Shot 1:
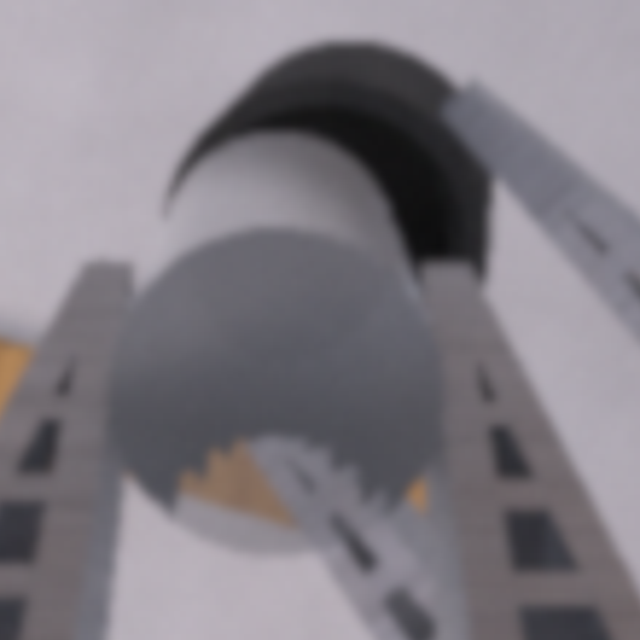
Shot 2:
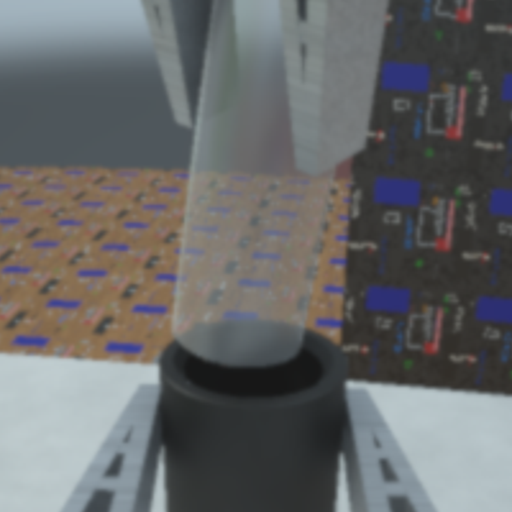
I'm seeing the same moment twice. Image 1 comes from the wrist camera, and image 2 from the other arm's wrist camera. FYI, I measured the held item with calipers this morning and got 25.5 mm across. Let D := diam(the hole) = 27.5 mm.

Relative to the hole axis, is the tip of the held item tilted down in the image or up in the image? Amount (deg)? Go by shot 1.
down, 4 degrees
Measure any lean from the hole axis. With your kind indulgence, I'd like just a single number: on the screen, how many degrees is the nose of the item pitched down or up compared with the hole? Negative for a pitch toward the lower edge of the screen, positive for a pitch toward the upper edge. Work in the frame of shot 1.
-4°
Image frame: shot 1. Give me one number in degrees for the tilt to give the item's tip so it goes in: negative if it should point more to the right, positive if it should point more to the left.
-7°
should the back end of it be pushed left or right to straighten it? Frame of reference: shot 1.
left
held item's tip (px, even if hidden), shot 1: (277, 246)
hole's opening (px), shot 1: (324, 243)
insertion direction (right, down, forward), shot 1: [0.13, -0.26, 0.96]
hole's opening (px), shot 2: (253, 358)
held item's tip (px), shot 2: (235, 337)
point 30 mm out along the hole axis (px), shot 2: (256, 210)
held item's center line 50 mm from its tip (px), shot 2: (275, 88)
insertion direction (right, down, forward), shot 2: [-0.03, 0.85, 0.53]
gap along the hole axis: 3 mm
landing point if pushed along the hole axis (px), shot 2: (235, 349)
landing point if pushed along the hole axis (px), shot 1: (280, 241)
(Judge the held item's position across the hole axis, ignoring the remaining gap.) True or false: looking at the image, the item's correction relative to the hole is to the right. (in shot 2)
True
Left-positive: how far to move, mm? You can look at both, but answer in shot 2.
-4 mm
